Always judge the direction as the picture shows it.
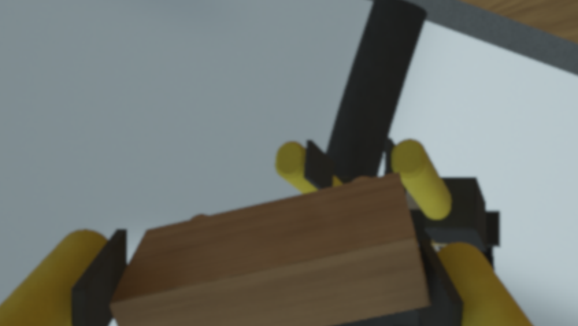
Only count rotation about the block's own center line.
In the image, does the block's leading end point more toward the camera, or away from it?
away
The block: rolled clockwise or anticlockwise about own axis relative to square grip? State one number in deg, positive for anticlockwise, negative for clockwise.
+17
